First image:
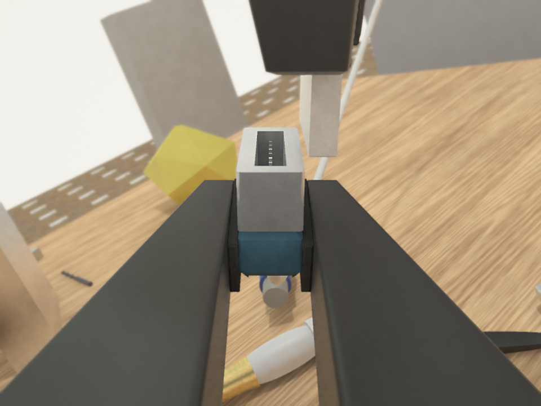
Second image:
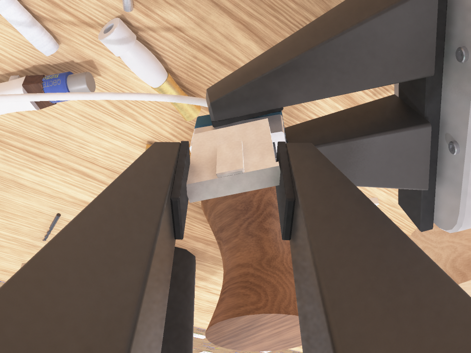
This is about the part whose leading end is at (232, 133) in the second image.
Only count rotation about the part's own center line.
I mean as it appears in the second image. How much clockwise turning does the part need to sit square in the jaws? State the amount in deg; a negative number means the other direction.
14
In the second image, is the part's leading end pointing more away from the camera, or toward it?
Away
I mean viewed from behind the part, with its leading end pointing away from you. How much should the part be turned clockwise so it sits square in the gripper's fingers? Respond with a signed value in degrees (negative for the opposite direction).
14
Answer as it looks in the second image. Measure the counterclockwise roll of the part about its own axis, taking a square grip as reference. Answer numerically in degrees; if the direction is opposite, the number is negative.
14
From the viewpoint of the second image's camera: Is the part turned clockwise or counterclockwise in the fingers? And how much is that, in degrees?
14° counterclockwise
